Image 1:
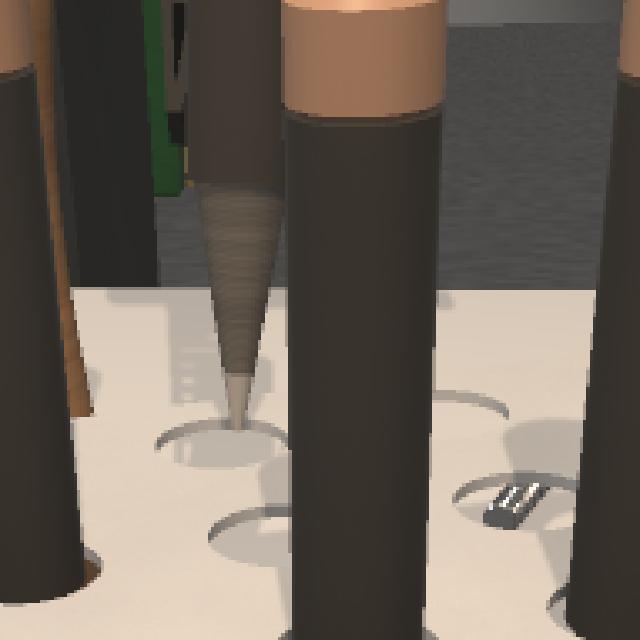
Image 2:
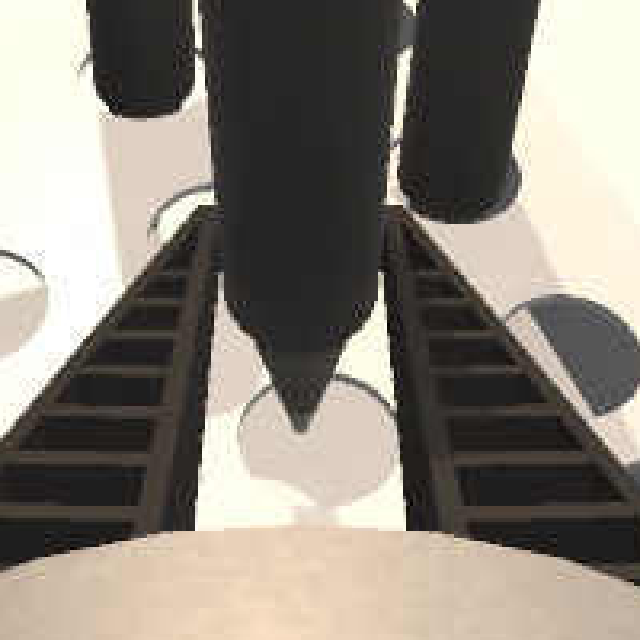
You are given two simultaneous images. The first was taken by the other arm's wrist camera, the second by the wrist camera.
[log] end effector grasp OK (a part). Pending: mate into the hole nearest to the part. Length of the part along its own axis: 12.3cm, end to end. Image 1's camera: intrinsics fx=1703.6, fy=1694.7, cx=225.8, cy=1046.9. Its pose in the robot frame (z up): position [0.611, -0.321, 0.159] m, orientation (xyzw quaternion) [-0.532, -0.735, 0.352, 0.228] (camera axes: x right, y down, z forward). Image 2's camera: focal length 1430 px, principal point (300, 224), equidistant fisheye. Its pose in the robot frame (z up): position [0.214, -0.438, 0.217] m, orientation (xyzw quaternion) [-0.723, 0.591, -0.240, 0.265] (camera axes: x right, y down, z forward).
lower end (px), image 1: (237, 431)
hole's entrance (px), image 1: (222, 442)
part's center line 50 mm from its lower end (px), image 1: (243, 111)
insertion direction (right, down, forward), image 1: [0.04, 0.76, 0.65]
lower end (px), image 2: (300, 428)
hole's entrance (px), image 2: (320, 437)
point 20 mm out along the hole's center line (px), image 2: (326, 354)
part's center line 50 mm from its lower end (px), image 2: (300, 240)
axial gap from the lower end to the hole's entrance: 2 mm
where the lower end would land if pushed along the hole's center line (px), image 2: (300, 436)
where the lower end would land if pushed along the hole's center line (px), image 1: (237, 442)
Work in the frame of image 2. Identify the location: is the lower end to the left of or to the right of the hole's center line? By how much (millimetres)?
left, 3 mm
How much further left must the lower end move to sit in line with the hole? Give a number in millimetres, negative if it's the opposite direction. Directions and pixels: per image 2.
-3
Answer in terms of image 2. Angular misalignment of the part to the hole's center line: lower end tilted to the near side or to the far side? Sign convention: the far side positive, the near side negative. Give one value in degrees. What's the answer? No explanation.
9
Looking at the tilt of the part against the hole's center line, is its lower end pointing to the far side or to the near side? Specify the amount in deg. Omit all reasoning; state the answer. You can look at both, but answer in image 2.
far side, 9 deg
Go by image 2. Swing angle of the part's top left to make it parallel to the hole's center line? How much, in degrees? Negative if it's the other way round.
-1
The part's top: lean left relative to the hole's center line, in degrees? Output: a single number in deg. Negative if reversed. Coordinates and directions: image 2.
1
